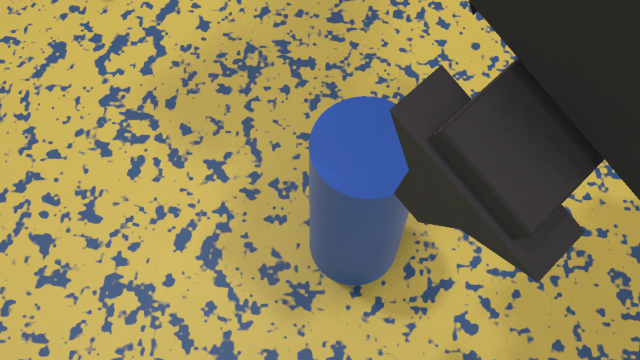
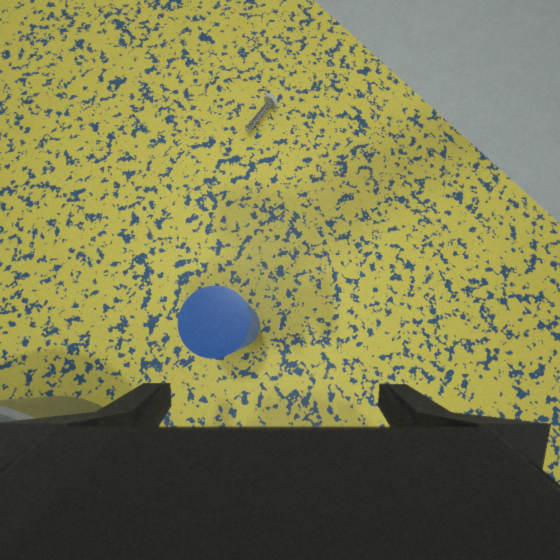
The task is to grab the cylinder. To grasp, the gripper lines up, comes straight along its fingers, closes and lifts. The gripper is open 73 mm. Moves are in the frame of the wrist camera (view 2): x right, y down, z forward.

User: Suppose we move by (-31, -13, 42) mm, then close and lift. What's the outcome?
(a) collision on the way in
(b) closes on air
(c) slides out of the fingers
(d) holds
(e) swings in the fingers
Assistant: d

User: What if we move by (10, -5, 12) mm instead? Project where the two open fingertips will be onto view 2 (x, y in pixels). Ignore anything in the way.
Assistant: (208, 369) and (392, 369)

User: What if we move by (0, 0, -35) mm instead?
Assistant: (109, 458) and (432, 458)

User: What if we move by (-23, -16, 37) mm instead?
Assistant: (155, 329) and (304, 330)

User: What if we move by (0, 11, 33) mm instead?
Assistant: (199, 386) and (353, 387)

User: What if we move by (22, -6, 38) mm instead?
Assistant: (247, 348) and (395, 349)
